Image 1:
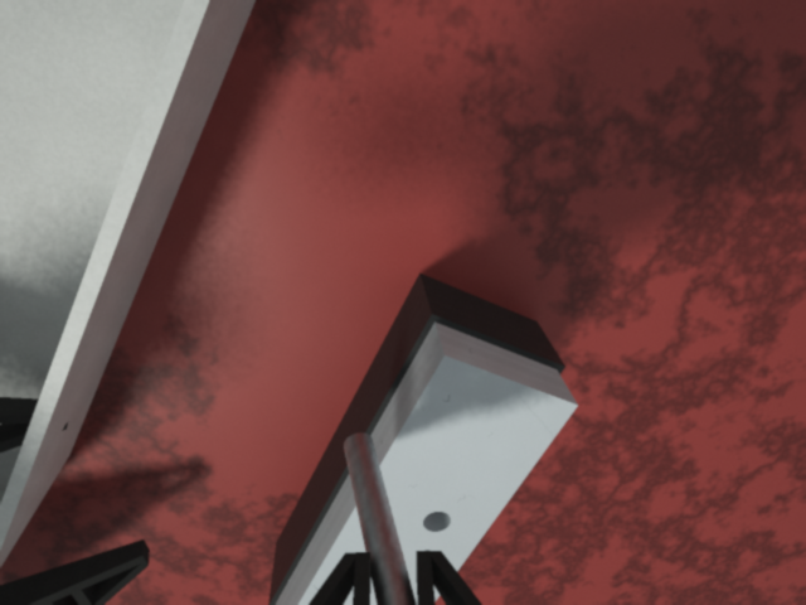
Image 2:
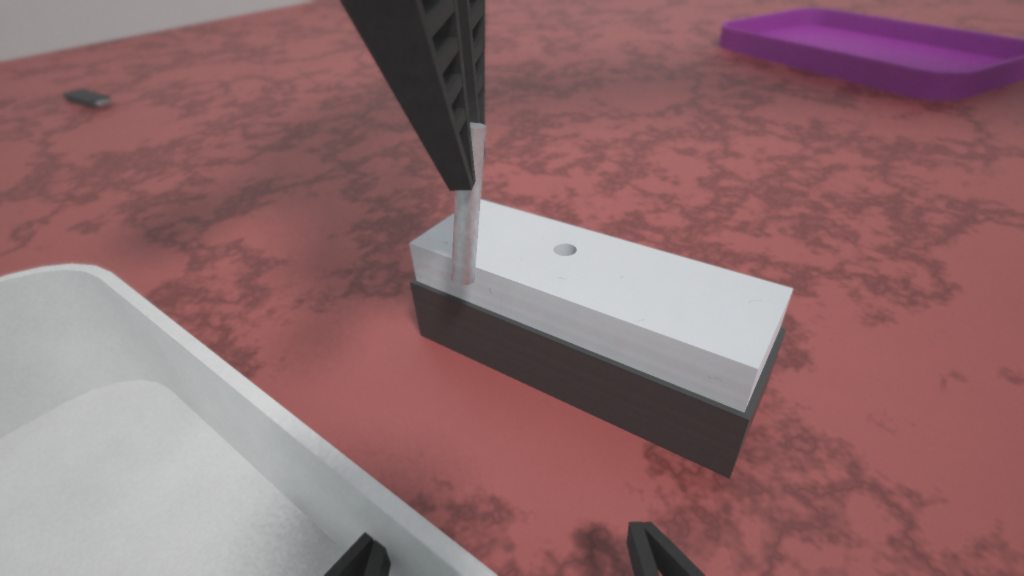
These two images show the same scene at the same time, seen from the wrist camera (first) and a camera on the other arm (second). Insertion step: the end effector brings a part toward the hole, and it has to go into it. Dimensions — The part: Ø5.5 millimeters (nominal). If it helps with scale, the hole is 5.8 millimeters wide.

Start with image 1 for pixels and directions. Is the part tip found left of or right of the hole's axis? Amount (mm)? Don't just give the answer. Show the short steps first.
Tip at x=358, y=443, hole at x=437, y=521
Gap along the axis ≈ 0.7 mm
Pushed straight in, it lands at x=358, y=440
Its miss has a component of 68.4 px left
Scale that way ≈ 5.11 px/mm
Offset = 68.4 / 5.11 = 13.4 mm
So: left, 13.4 mm
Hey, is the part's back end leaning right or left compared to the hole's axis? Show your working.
Tip at x=358, y=443
30 mm back along its center line: x=395, y=599
If it were straight, that would be at x=363, y=588
The difference has a component of 29.3 px right
At about 7.13 px/mm, that's 29.3 / 7.13 = 4.1 mm
Its back end leans asin(4.1 / 30) = 8° that way, so its tip points left
So: right
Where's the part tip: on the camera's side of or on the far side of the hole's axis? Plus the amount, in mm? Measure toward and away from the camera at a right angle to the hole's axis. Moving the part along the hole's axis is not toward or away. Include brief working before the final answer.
Image 1: tip at x=358, y=443, hole at x=437, y=521
Image 2: tip at x=462, y=279, hole at x=565, y=249
Let g be the gap along the axis, d the offset away from image 1's camera, and s the offset to the right in image 1
s ≈ -13.4 mm
In image 1 it looks -15.8 mm out along the axis: 0.75 g + 0.66 d + 0.05 s = -15.8
In image 2 it looks -23.4 mm across the axis (right is positive): 1.0 d - 0.03 s = -23.4
Solving: g = 0.8 mm, d = -23.8 mm
So: camera's side, 23.8 mm
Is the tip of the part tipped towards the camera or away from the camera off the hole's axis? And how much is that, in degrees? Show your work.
If it were straight, the part would be seen about 41° from end-on
It's seen about 48° from end-on
Its back end leans 48 - 41 = 7° away from the camera, so its tip points towards the camera
So: towards, 7°
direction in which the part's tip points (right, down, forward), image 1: [-0.24, -0.55, 0.80]
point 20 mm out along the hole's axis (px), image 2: x=566, y=174
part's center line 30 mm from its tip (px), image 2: x=470, y=149
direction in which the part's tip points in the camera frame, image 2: [-0.10, 0.86, 0.49]
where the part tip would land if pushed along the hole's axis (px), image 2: x=463, y=281
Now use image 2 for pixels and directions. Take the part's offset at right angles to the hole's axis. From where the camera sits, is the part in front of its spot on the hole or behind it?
in front
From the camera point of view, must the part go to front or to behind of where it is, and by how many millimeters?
To behind, 11.3 mm
